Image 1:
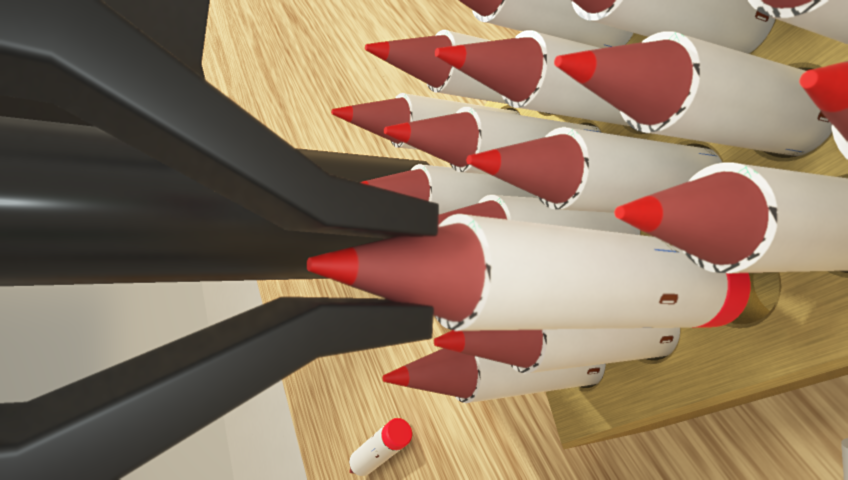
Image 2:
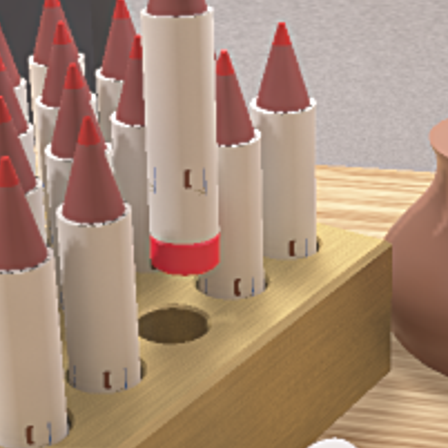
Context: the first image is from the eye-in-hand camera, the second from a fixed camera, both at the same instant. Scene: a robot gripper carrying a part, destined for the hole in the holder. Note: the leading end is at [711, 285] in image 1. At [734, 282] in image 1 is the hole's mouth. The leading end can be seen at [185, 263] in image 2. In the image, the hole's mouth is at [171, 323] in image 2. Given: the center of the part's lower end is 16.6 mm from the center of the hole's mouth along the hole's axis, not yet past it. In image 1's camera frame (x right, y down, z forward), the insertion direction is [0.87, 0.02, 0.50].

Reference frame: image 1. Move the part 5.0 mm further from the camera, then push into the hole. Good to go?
Not yet. Swing the part's rear end 3.0° toward the bottom of the picture and 2.4° further from the camera, pivoting on its leading end. Then make that move, and push it straight in.
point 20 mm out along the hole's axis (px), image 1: [681, 284]
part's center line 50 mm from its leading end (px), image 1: [544, 276]
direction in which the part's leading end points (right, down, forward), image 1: [0.85, 0.07, 0.53]
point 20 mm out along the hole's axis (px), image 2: [168, 256]
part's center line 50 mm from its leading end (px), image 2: [179, 83]
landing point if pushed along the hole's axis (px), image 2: [187, 318]
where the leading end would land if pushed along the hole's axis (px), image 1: [755, 283]
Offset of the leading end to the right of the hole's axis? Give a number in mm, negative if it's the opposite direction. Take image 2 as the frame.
4.5
